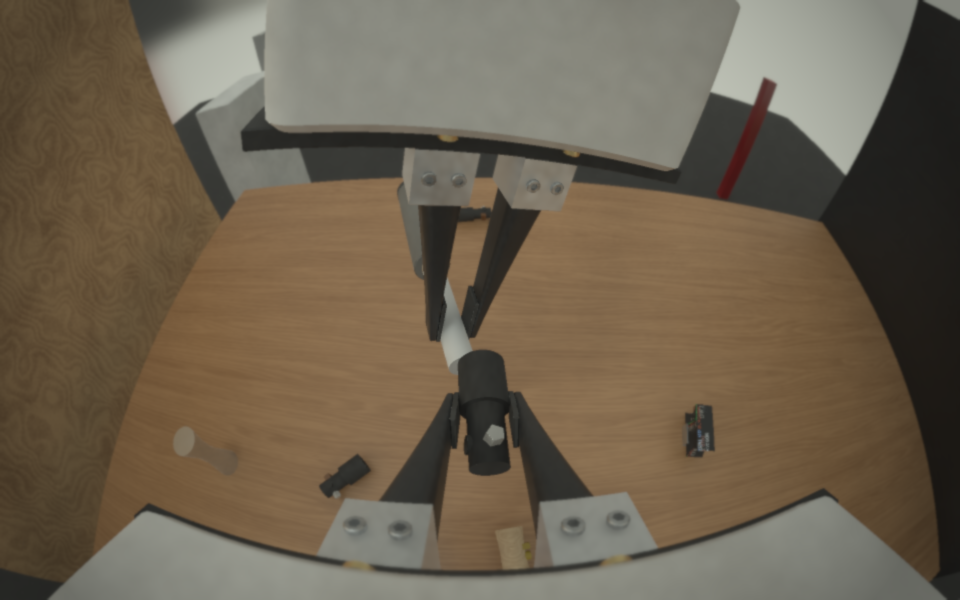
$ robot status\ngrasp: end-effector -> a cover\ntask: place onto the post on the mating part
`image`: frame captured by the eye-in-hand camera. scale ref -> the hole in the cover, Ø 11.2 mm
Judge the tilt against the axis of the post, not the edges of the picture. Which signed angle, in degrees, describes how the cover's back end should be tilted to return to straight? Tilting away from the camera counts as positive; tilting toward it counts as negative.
+2°
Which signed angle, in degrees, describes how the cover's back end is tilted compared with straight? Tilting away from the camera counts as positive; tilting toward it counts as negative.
-2°
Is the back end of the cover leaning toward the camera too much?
Yes
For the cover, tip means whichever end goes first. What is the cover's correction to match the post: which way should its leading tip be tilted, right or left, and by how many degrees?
Left, 12 degrees
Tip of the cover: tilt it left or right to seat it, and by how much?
Left by 12°
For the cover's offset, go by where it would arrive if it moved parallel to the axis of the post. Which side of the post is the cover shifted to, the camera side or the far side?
The camera side, 1 mm.
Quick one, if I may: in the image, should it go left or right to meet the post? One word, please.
left
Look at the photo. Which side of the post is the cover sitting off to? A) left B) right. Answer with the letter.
B
